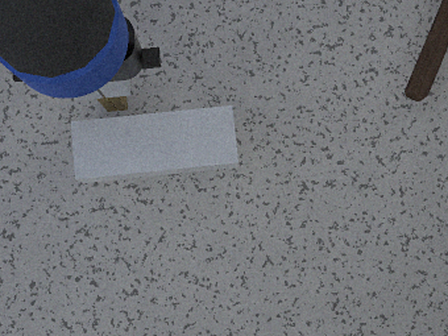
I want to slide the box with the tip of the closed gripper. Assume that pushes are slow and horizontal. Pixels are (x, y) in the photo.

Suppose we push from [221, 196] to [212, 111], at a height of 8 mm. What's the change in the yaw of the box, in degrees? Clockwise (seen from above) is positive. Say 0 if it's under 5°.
-37
